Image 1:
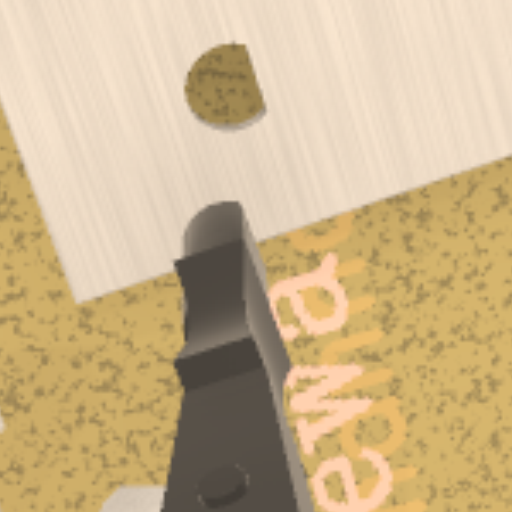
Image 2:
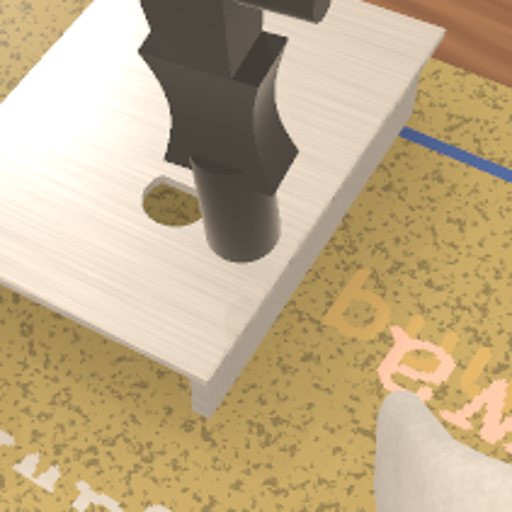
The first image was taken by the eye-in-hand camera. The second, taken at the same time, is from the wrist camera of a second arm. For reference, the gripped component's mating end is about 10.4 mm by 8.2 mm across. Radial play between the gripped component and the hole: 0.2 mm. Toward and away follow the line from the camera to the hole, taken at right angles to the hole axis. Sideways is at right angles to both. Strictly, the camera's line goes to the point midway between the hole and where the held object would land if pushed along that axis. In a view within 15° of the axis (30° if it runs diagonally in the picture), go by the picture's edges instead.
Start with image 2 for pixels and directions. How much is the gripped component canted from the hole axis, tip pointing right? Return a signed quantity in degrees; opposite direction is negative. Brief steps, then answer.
Tip at [243, 233]
30 mm back along its center line: [220, 94]
If it were straight, that would be at [246, 79]
The difference has a component of 26.2 px left
At about 8.42 px/mm, that's 26.2 / 8.42 = 3.1 mm
Its back end leans asin(3.1 / 30) = 6° that way, so its tip points right
=> 6
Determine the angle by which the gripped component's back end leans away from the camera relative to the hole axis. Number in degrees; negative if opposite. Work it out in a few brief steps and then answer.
Tip at [243, 233]
30 mm back along its center line: [220, 94]
If it were straight, that would be at [246, 79]
The difference has a component of 12.6 px closer to the camera
At about 5.99 px/mm, that's 12.6 / 5.99 = 2.1 mm
Its back end leans asin(2.1 / 30) = 4° that way, so its tip points farther from the camera
=> -4
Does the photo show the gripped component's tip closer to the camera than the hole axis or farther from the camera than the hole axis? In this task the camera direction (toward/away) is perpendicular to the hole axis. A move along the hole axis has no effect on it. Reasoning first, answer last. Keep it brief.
Image 2: tip at [243, 233], hole at [176, 199]
Image 1: tip at [228, 241], hole at [231, 87]
Let g be the gap along the axis, d the offset away from image 2's camera, and s the offset to the right in image 2
s ≈ 9.5 mm
In image 2 it looks -5.3 mm out along the axis: 0.64 g + 0.77 d - 0.03 s = -5.3
In image 1 it looks -7.4 mm across the axis (right is positive): 0.91 d + 0.42 s = -7.4
Solving: g = 7.2 mm, d = -12.5 mm
=> Closer
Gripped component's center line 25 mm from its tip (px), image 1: [235, 347]
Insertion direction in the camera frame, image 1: [-0.12, -0.31, 0.94]
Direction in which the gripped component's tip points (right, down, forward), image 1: [0.00, -0.30, 0.96]
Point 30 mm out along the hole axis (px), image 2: [169, 53]
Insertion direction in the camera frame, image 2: [0.11, 0.59, 0.80]
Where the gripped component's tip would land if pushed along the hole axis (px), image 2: [243, 264]
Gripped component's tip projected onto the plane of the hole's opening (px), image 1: [218, 214]
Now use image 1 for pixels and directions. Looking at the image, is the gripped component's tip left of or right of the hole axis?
Left
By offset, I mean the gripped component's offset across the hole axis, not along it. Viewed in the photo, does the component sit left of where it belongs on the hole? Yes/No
Yes
